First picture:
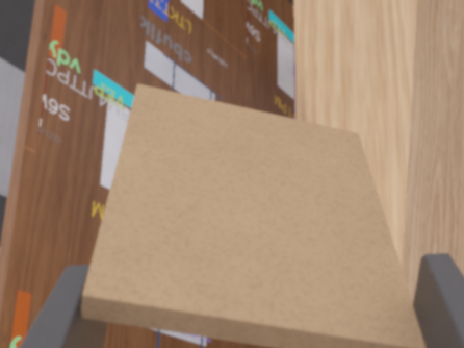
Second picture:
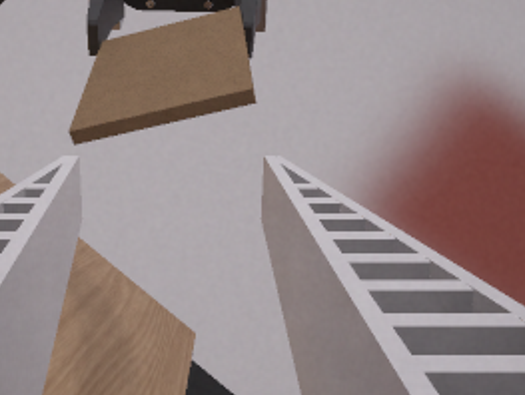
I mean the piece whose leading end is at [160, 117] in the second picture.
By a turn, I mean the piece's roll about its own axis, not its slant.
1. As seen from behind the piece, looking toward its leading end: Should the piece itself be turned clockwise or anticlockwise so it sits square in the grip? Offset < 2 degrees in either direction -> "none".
Anticlockwise
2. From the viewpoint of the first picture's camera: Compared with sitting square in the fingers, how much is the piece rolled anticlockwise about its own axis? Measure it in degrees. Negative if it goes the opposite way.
-16
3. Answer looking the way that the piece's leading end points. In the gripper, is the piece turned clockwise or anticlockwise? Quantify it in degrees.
16 degrees clockwise
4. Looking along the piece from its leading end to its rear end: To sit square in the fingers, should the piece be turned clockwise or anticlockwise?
Clockwise
